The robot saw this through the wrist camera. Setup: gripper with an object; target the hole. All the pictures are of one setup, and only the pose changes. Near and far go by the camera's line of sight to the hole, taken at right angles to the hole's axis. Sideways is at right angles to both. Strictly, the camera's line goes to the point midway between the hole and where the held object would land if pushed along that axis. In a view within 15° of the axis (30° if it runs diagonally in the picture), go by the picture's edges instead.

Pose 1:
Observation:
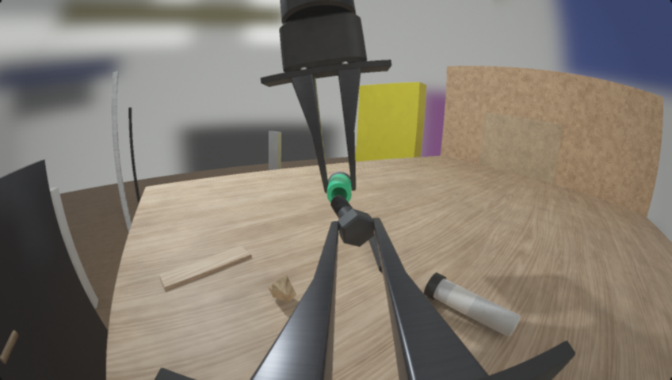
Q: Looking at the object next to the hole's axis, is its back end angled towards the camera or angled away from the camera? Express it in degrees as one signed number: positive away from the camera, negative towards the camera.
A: -1
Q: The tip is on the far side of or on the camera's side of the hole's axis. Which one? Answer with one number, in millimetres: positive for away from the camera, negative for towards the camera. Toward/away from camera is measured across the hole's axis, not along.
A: -2.8
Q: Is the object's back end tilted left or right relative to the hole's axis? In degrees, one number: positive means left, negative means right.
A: -17
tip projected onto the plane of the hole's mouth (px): [338, 191]
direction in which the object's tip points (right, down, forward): [-0.26, -0.33, 0.91]

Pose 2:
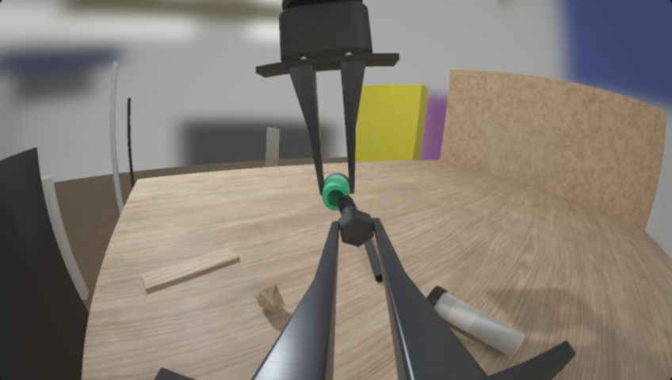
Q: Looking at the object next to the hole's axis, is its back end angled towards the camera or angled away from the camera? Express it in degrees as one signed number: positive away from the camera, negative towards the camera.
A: -1
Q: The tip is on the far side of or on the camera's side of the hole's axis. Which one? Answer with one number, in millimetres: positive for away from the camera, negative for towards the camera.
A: +1.3
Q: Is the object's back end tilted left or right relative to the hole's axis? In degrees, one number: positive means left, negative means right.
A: -9
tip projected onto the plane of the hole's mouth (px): [345, 200]
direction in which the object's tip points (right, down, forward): [-0.13, -0.33, 0.94]

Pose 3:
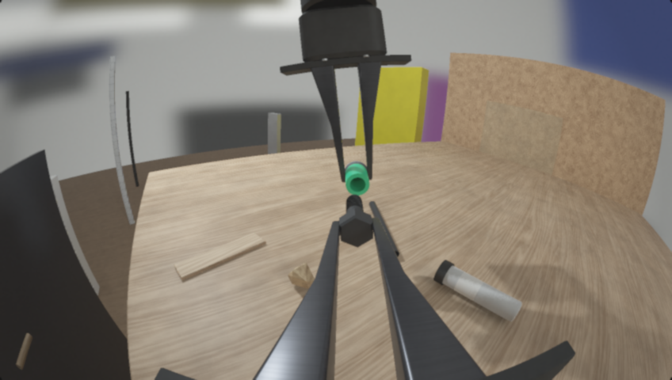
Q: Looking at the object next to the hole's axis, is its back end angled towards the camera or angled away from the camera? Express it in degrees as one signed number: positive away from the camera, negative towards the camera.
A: -4
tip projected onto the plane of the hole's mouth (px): [352, 185]
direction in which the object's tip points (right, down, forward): [0.04, -0.34, 0.94]

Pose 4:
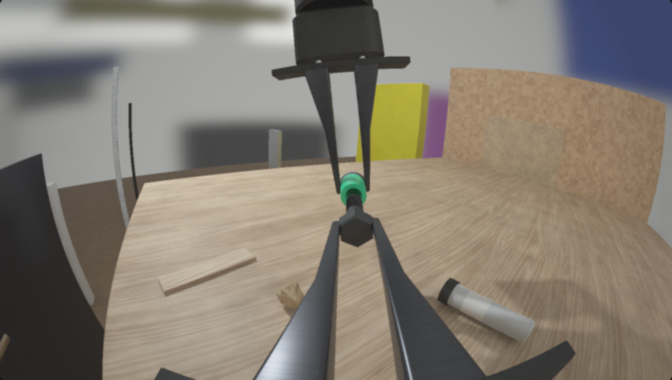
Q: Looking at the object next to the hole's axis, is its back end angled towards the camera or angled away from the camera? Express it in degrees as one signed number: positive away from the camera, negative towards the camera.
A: 0
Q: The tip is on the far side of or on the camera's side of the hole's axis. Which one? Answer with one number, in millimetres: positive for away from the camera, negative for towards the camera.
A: 0.0
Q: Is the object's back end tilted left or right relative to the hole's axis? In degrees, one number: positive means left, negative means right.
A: 0
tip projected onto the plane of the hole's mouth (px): [353, 196]
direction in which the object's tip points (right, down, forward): [0.04, -0.34, 0.94]

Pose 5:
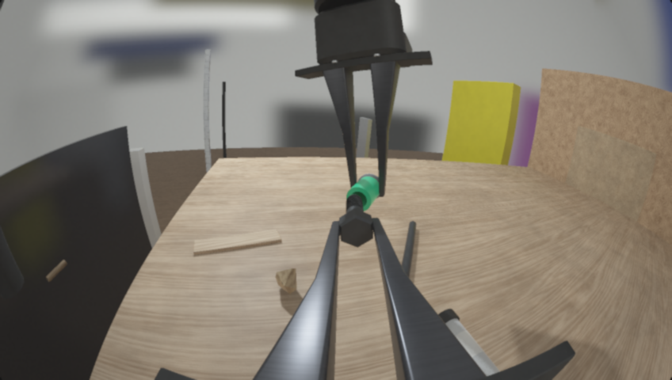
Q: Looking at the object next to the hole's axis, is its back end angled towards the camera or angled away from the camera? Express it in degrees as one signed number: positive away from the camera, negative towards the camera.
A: -16
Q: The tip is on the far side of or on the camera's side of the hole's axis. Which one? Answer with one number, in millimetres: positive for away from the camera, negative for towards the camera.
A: -0.7
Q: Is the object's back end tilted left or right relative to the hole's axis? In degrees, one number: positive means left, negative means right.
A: -17
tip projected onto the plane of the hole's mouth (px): [357, 197]
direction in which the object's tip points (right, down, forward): [0.04, -0.34, 0.94]

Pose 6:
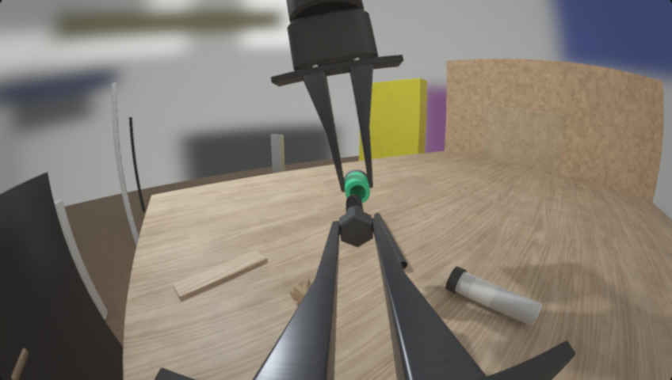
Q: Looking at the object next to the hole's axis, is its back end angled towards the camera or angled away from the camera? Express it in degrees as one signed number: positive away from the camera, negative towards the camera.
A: 0
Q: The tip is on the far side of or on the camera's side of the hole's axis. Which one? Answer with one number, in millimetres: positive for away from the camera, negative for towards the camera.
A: -0.7
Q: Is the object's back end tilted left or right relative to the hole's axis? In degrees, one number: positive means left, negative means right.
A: 0
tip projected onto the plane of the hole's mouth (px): [353, 192]
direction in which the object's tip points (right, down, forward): [0.03, -0.34, 0.94]
